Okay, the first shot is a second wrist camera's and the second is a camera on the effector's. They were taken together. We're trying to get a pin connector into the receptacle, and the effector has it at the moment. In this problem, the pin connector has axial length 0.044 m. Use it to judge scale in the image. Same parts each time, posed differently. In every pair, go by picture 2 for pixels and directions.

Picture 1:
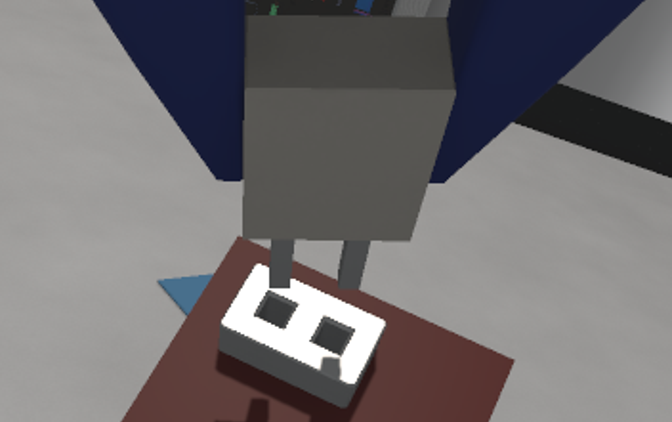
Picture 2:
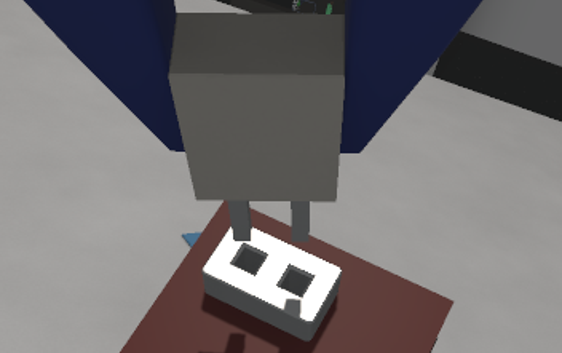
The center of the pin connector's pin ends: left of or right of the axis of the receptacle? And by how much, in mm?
0 mm
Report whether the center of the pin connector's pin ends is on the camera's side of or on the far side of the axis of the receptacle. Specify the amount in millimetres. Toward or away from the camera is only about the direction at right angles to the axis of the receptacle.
1 mm to the camera's side
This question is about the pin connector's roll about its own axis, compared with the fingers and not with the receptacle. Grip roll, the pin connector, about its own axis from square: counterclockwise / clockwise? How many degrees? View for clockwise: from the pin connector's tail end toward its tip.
0 degrees
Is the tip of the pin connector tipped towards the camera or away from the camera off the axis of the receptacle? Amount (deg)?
2 degrees towards
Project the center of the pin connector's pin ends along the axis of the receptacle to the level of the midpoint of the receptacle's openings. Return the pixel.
(271, 271)

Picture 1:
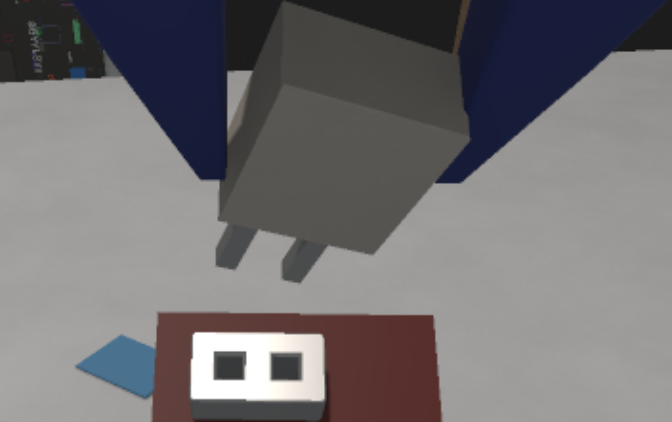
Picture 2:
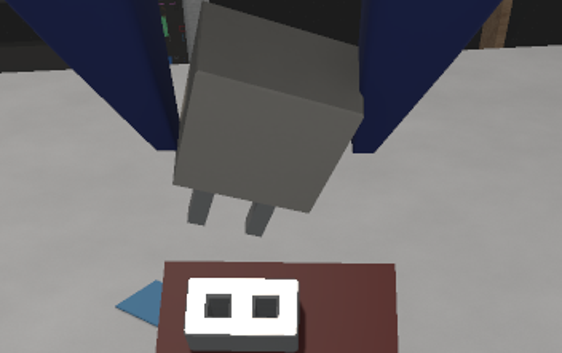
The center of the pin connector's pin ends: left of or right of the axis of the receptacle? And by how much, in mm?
0 mm
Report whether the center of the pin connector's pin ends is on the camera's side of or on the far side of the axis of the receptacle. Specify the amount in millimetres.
2 mm to the far side
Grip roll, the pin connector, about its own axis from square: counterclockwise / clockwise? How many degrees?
0 degrees
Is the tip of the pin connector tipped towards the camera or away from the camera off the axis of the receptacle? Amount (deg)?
6 degrees away
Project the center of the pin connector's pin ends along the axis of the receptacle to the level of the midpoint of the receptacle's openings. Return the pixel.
(239, 298)

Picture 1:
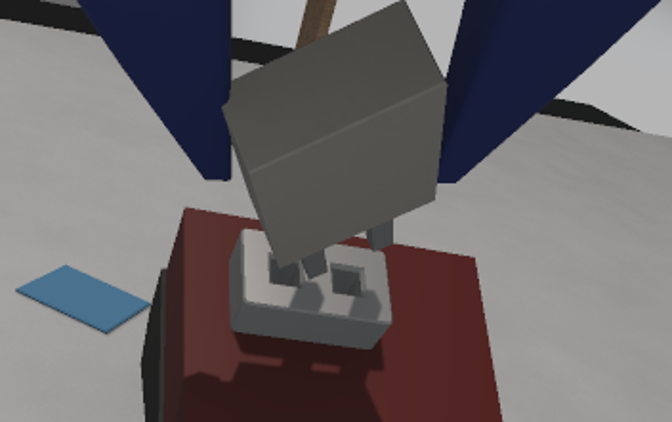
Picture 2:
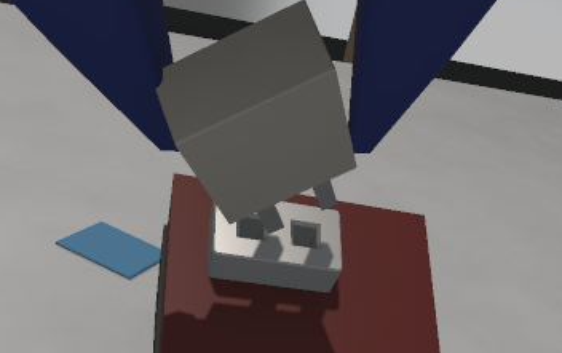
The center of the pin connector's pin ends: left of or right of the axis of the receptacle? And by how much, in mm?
3 mm right
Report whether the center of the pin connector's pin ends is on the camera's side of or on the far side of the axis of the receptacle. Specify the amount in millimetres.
1 mm to the far side
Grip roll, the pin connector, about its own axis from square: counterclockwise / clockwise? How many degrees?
21 degrees counterclockwise
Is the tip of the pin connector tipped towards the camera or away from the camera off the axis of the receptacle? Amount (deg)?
21 degrees away
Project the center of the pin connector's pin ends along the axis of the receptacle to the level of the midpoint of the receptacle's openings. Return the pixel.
(292, 230)
